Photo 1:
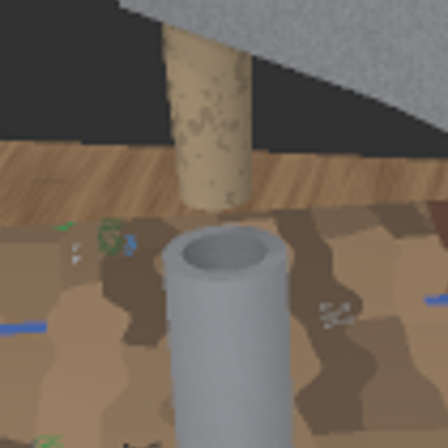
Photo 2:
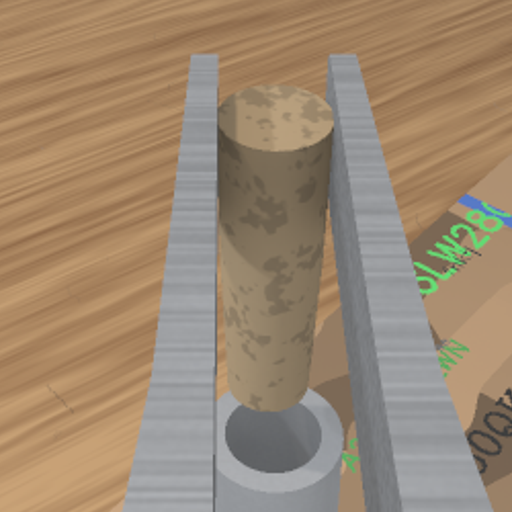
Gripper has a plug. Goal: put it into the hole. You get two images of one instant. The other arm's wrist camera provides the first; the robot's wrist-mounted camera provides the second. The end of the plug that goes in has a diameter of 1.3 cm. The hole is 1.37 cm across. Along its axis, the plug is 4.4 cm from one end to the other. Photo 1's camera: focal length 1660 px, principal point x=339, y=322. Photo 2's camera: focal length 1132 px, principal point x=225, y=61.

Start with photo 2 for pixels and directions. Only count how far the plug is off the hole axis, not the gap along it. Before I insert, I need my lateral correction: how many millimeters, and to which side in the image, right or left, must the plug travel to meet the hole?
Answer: 1 mm, right
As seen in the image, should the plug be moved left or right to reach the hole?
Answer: Right
